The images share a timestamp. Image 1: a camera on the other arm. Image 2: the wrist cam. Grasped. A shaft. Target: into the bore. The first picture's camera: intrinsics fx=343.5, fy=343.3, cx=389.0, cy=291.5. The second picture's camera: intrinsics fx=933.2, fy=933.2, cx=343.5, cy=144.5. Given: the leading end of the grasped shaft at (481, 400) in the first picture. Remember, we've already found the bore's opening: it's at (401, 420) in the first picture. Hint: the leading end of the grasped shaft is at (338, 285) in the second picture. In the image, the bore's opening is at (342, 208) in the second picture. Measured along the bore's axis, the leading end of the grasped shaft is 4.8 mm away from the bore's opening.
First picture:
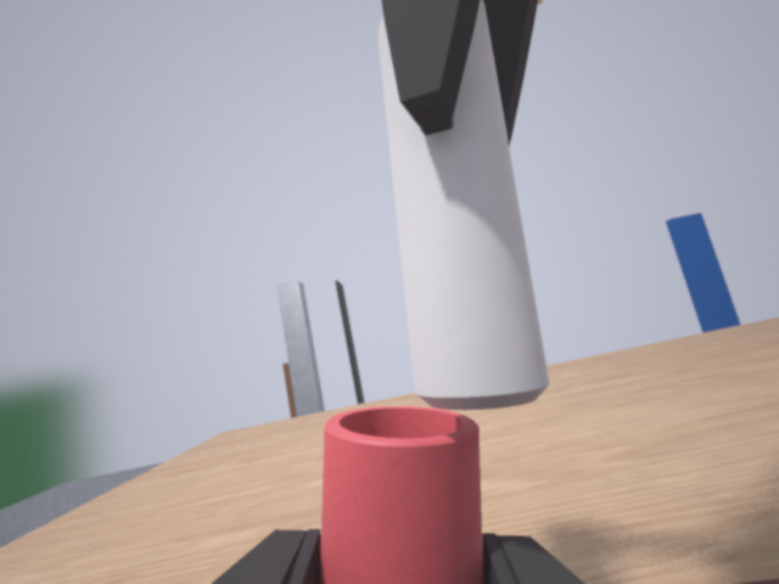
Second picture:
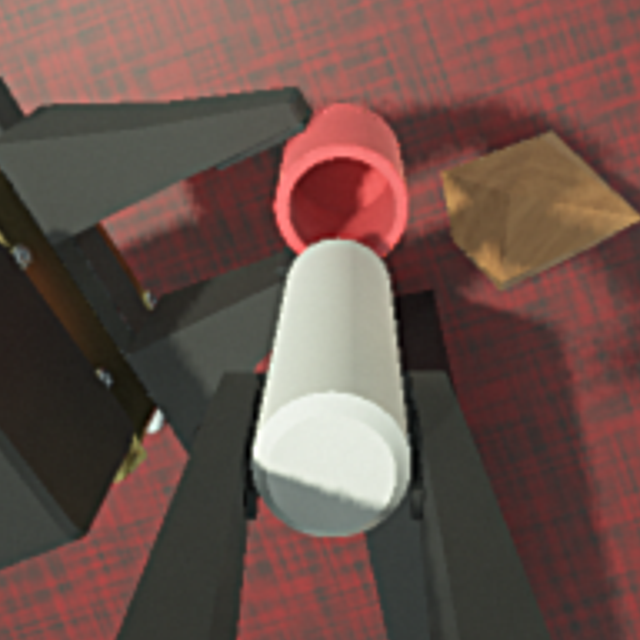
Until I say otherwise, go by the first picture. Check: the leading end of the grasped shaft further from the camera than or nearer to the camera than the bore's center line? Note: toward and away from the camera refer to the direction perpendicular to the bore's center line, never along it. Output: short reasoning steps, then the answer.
The first picture: tip at (481, 400), bore at (401, 420)
The second picture: tip at (338, 285), bore at (342, 208)
Let g be the gap along the axis, d the offset away from the first picture's camera, and s the offset to the right in the first picture
s ≈ 13.0 mm
In the first picture it looks 3.1 mm out along the axis: 0.97 g + 0.22 d - 0.02 s = 3.1
In the second picture it looks -0.8 mm across the axis (right is positive): 0.93 d + 0.35 s = -0.8
Solving: g = 4.8 mm, d = -5.8 mm
=> nearer

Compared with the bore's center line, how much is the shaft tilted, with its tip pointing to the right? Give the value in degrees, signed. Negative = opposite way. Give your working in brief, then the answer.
Tip at (481, 400)
30 mm back along its center line: (456, 217)
If it were straight, that would be at (475, 213)
The difference has a component of 19.2 px to the left
At about 6.09 px/mm, that's 19.2 / 6.09 = 3.2 mm
Its tail end leans asin(3.2 / 30) = 6° that way, so its tip points to the right
=> +6

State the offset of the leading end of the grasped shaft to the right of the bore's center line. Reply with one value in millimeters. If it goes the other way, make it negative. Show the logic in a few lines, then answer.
Tip at (481, 400), bore at (401, 420)
Gap along the axis ≈ 4.8 mm
Pushed straight in, it lands at (482, 432)
Its miss has a component of 80.7 px to the right
Scale that way ≈ 6.19 px/mm
Offset = 80.7 / 6.19 = 13.0 mm
=> +13.0

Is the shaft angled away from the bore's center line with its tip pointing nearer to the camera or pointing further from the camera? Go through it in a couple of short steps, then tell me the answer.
Tip at (481, 400)
30 mm back along its center line: (456, 217)
If it were straight, that would be at (475, 213)
The difference has a component of 1.8 px further from the camera
At about 2.14 px/mm, that's 1.8 / 2.14 = 0.8 mm
Its tail end leans asin(0.8 / 30) = 2° that way, so its tip points nearer to the camera
=> nearer
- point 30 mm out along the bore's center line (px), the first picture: (401, 252)
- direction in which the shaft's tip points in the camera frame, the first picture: [0.10, 0.98, -0.17]
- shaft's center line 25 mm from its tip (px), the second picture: (336, 335)
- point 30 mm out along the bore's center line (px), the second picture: (342, 274)
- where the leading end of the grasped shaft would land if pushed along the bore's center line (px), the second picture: (338, 274)
